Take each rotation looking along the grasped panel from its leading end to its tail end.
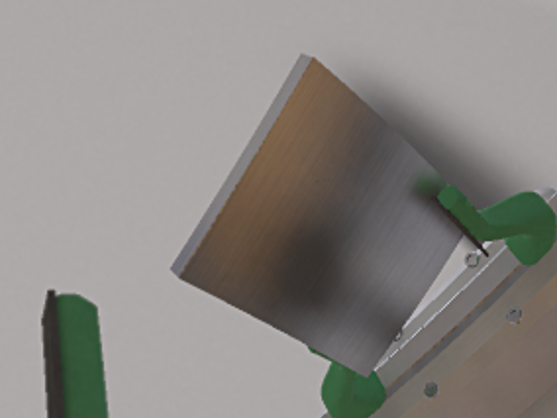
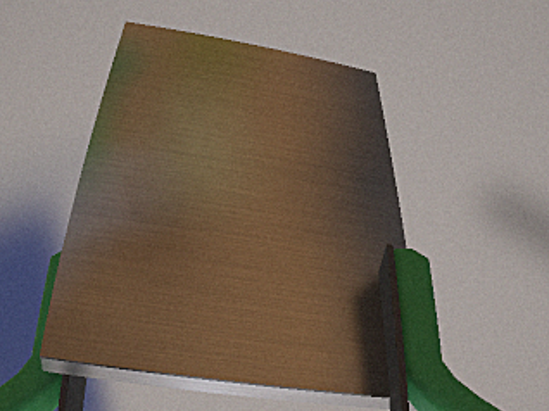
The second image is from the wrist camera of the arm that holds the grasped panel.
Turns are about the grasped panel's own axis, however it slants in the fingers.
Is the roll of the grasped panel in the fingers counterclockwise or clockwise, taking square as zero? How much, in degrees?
Counterclockwise, 14.8°
